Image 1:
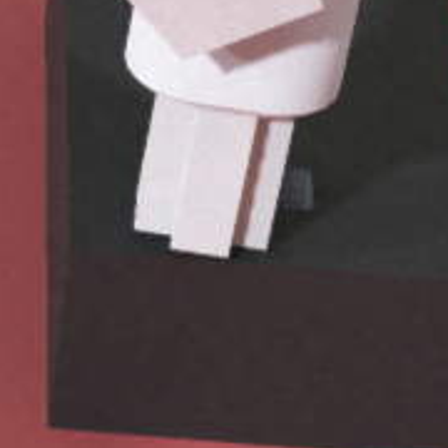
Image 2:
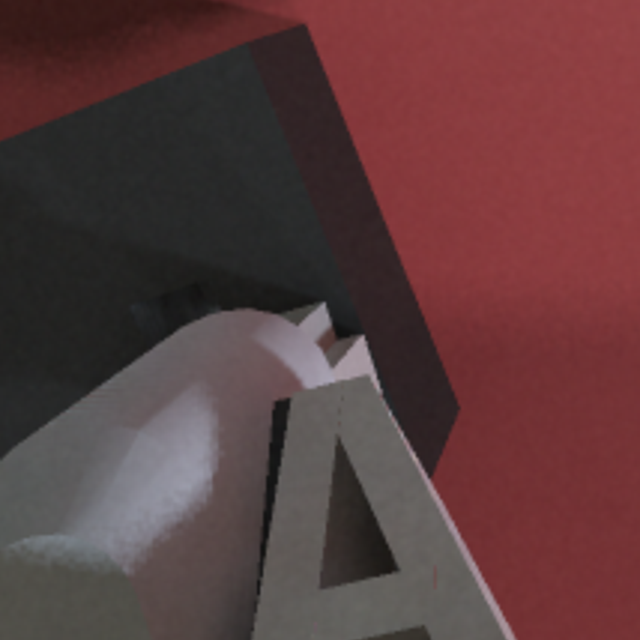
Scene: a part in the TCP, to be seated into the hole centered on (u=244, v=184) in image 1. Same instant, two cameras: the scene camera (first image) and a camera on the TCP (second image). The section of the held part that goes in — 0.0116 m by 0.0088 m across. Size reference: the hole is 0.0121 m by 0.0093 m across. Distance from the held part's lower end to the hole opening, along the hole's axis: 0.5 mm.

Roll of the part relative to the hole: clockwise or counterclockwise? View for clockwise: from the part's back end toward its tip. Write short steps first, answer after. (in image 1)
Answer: Across its tip, its midline runs from (135, 211) to (266, 232)
Matched to the hole, that would run from (135, 214) to (265, 230)
So it's rolled about 4° clockwise
Answer: clockwise
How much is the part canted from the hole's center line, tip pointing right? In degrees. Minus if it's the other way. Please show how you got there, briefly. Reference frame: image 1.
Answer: Tip at (200, 222)
10 mm back along its center line: (220, 124)
If it were straight, that would be at (214, 122)
The difference has a component of 6.2 px right
At about 11.61 px/mm, that's 6.2 / 11.61 = 0.5 mm
Its back end leans asin(0.5 / 10) = 3° that way, so its tip points left
Answer: -3
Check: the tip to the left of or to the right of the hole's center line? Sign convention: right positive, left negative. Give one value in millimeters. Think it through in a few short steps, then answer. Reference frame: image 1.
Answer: Tip at (200, 222), hole at (244, 184)
Gap along the axis ≈ 0.5 mm
Pushed straight in, it lands at (199, 227)
Its miss has a component of 38.2 px left
Scale that way ≈ 11.31 px/mm
Offset = 38.2 / 11.31 = 3.4 mm
Answer: -3.4
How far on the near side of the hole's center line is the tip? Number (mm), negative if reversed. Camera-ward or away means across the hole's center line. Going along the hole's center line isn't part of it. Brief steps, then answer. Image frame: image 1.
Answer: Image 1: tip at (200, 222), hole at (244, 184)
Image 2: tip at (308, 380), hole at (197, 361)
Let g be the gap along the axis, d the offset away from image 1's camera, and s the offset to the right in image 1
s ≈ -3.4 mm
In image 1 it looks -3.8 mm out along the axis: 0.87 g + 0.49 d = -3.8
In image 2 it looks -5.1 mm out along the axis: 0.43 g + 0.78 d - 0.44 s = -5.1
Solving: g = 0.6 mm, d = -8.8 mm
Answer: 8.8
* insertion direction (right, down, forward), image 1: [-0.05, 0.82, 0.57]
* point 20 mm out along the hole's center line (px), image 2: (103, 452)
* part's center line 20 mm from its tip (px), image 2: (237, 460)
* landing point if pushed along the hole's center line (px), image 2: (310, 378)
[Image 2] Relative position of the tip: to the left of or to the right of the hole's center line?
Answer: right
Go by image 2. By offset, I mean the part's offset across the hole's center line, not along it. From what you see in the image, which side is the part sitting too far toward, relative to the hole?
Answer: The right
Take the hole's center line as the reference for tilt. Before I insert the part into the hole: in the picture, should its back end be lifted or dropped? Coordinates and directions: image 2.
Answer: Dropped
